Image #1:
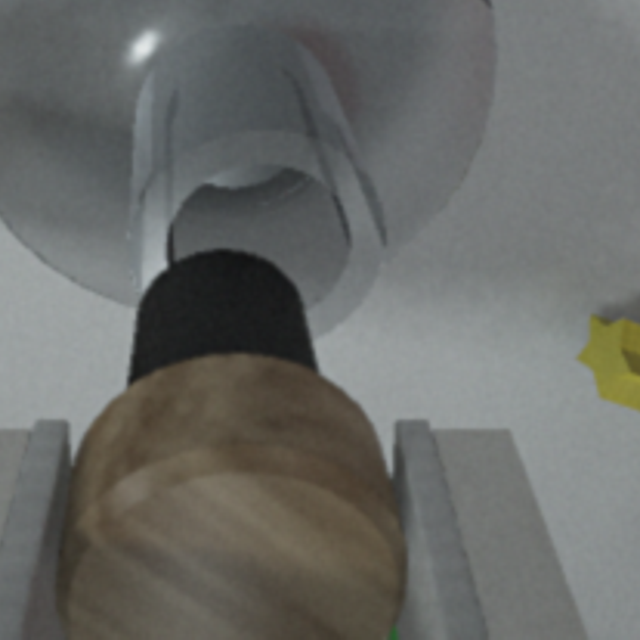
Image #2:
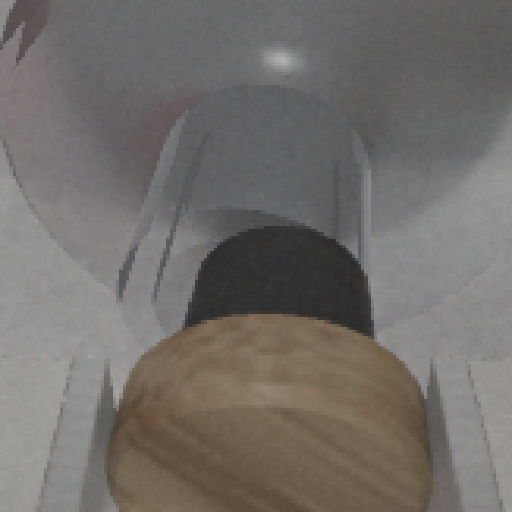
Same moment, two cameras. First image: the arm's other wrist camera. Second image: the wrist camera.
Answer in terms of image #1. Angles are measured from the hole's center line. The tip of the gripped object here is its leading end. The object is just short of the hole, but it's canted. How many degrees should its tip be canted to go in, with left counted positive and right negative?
+2°
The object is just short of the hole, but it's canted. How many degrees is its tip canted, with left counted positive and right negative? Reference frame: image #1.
-2°
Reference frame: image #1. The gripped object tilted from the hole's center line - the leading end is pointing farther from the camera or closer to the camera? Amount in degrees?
0°
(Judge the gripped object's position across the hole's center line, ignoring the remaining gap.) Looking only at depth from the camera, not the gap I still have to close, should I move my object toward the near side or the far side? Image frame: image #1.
Toward the near side.
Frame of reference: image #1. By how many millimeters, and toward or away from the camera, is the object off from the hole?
4.6 mm away from the camera.
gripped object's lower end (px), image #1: (220, 321)
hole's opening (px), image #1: (258, 247)
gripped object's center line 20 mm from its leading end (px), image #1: (232, 545)
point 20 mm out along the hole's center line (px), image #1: (291, 435)
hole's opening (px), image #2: (243, 309)
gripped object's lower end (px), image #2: (281, 293)
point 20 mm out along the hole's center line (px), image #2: (216, 470)
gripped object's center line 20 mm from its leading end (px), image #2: (269, 463)
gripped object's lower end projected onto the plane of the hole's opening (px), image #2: (284, 271)
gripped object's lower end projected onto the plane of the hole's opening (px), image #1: (218, 296)
